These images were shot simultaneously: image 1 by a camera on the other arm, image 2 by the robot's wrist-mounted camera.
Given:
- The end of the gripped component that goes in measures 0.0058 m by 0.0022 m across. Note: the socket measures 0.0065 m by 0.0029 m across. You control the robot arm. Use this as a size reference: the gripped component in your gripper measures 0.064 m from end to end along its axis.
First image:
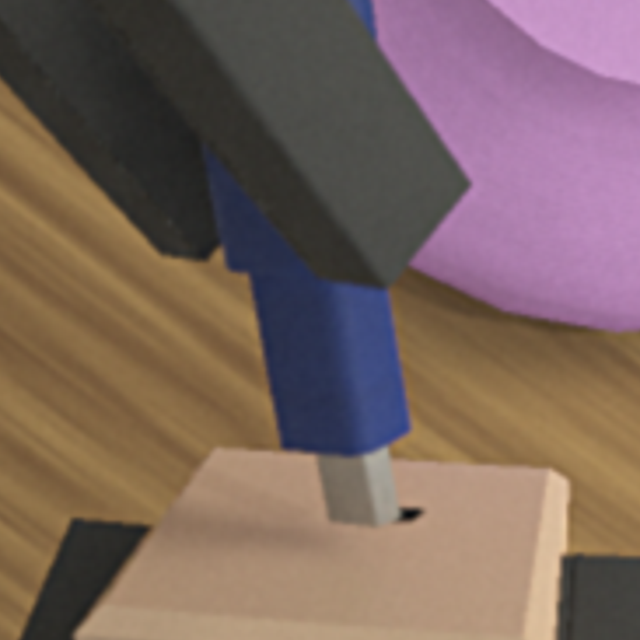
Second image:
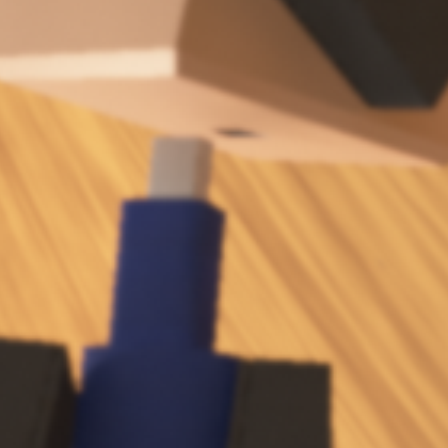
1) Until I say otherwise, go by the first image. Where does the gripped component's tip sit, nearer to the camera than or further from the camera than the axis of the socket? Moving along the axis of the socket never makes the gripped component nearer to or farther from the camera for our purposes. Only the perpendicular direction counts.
Nearer

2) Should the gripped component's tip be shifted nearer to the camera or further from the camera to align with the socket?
Further
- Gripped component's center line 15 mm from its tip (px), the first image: (323, 317)
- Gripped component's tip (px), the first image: (361, 519)
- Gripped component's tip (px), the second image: (181, 138)
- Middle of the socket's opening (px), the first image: (379, 513)

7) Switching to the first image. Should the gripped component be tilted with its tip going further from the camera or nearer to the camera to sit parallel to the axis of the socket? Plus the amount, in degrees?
Further, 2 degrees

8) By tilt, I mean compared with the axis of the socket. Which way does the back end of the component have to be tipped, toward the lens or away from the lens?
Toward the lens
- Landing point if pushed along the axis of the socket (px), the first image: (361, 546)
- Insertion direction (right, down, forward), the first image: [-0.06, 0.97, 0.24]

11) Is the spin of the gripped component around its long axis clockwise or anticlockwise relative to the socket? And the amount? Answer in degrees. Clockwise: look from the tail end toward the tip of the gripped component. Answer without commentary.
Clockwise, 28 degrees

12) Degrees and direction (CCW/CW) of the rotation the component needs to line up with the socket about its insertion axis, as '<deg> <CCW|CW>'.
28 CCW
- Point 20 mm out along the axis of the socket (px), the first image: (380, 254)
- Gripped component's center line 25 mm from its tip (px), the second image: (155, 420)
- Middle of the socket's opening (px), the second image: (236, 133)

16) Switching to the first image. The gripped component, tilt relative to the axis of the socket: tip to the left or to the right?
Right

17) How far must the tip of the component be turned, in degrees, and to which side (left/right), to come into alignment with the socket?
10 degrees, left
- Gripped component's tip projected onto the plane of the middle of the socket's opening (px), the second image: (185, 116)
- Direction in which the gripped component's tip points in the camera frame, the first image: [0.12, 0.97, 0.23]

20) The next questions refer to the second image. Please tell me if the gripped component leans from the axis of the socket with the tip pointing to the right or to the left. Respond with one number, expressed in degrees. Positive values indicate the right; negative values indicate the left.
-6

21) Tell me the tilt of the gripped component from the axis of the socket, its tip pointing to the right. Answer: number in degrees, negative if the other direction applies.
-6
